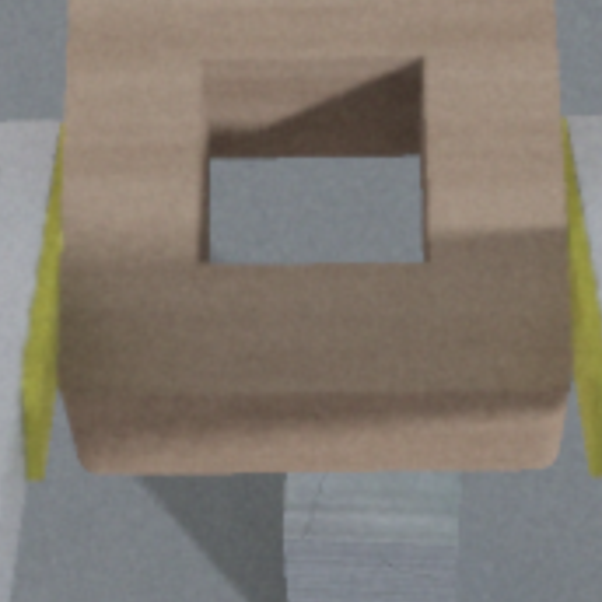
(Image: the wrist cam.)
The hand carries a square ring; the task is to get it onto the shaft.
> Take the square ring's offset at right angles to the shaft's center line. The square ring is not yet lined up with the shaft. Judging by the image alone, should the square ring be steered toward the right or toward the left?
Toward the right

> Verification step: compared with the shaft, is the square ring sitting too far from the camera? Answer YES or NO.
YES

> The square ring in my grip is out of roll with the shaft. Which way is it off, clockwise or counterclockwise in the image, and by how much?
Counterclockwise, by 3°.

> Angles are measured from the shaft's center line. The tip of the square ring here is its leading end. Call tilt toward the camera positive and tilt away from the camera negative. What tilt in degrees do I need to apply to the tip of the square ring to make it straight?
+3°
